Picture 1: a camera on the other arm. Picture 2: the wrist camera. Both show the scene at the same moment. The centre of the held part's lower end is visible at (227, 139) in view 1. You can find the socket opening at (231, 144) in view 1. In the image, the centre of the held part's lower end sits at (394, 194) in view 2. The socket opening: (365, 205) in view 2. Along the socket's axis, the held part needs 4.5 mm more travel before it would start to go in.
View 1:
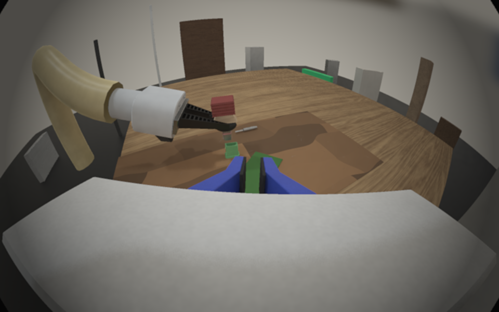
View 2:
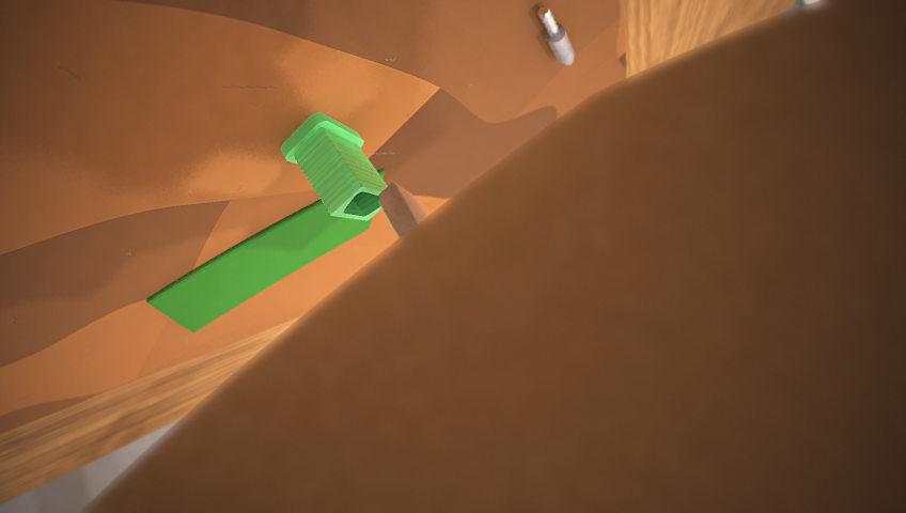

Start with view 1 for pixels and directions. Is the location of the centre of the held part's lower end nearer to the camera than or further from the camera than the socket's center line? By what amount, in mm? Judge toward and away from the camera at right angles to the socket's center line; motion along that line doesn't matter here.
8.5 mm further

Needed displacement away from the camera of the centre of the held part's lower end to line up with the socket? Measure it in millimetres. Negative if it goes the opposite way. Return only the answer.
-8.5

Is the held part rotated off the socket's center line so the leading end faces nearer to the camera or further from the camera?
further

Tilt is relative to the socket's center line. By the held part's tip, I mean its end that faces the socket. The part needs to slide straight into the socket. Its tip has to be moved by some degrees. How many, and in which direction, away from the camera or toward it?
4.9 degrees, toward the camera.

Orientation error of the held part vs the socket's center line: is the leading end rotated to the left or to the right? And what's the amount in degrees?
2.5° right

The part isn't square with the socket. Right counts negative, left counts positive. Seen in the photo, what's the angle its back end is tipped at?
2.5°
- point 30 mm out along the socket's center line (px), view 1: (229, 128)
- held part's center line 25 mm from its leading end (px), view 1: (225, 126)
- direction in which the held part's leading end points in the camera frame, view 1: [0.05, 0.74, 0.67]
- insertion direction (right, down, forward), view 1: [0.01, 0.80, 0.60]
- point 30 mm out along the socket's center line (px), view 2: (434, 303)
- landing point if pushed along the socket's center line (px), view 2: (383, 179)
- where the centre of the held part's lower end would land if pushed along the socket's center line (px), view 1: (228, 141)
